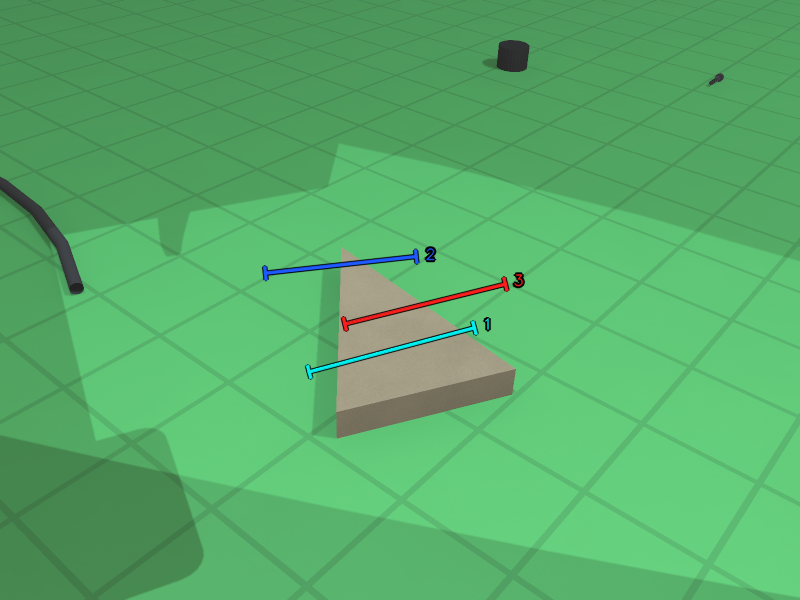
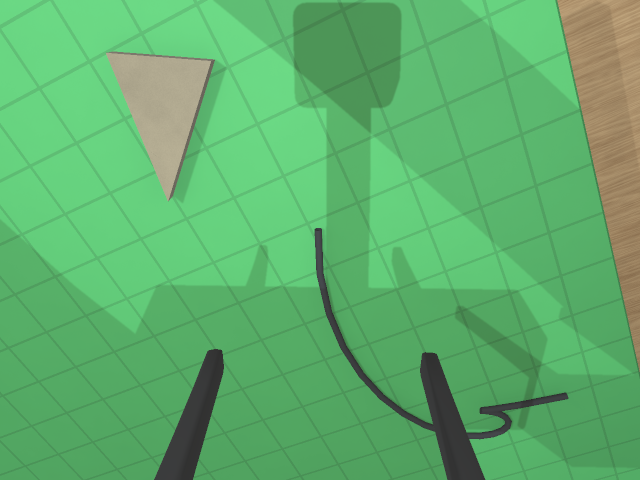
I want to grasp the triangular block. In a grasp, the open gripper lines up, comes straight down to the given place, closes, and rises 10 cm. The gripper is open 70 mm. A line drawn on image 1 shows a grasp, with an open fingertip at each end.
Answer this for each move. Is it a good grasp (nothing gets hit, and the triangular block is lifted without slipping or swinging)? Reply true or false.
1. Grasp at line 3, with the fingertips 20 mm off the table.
false
